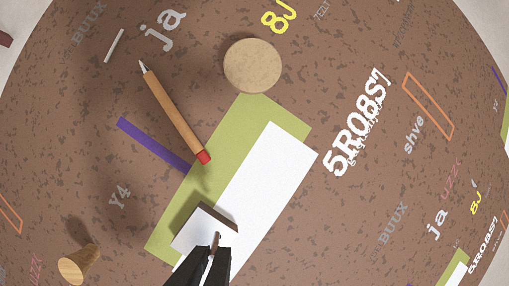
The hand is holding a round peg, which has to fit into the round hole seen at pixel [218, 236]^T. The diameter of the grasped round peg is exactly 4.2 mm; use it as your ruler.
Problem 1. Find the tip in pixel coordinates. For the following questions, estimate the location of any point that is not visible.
[216, 234]
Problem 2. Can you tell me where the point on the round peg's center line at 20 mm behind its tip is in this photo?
[214, 247]
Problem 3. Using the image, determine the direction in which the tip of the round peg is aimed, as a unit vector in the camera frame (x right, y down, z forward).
[-0.07, -0.03, 1.00]
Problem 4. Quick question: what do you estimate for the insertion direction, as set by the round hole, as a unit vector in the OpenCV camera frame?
[-0.12, -0.03, 0.99]
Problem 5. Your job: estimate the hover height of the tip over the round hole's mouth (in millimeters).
19.6 mm
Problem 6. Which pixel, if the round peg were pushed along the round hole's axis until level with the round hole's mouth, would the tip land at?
[217, 223]
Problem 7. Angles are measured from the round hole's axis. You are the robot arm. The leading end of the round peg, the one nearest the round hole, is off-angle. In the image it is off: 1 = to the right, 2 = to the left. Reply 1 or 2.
1
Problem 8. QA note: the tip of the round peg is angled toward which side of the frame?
Right
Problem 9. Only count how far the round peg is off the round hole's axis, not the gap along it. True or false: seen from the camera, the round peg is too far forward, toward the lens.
True
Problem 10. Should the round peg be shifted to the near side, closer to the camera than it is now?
No
